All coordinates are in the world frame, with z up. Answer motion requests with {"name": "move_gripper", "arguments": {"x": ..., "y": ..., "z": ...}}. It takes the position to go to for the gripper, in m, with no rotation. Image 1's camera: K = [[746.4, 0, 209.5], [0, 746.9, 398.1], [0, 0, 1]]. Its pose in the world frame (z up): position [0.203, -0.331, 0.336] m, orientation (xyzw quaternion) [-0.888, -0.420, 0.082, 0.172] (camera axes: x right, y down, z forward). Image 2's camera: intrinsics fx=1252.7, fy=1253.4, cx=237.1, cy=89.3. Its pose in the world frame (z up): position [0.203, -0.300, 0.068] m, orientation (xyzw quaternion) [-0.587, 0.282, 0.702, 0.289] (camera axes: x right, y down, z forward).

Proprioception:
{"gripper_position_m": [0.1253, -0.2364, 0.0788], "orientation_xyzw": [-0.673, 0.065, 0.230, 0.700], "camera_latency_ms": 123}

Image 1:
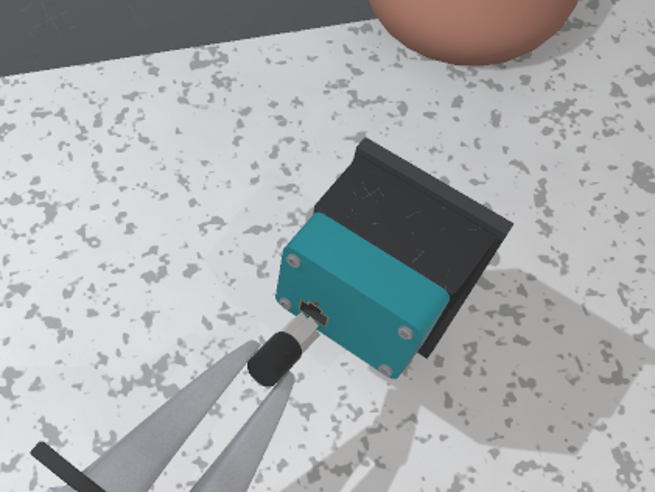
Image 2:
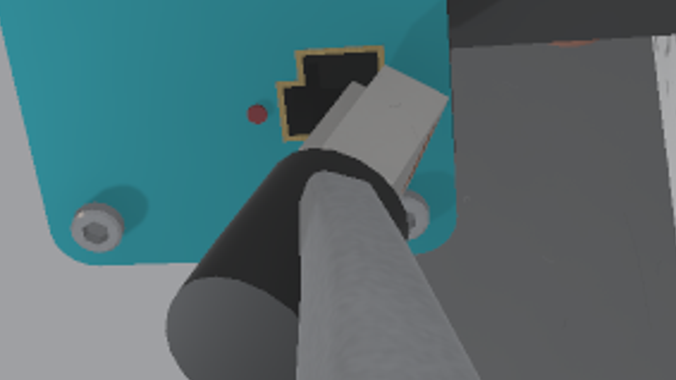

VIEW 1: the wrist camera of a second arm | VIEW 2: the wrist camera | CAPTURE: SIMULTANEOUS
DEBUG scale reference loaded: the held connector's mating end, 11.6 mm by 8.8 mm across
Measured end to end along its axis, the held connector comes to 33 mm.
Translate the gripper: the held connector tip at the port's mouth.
{"name": "move_gripper", "arguments": {"x": 0.1244, "y": -0.2326, "z": 0.0839}}
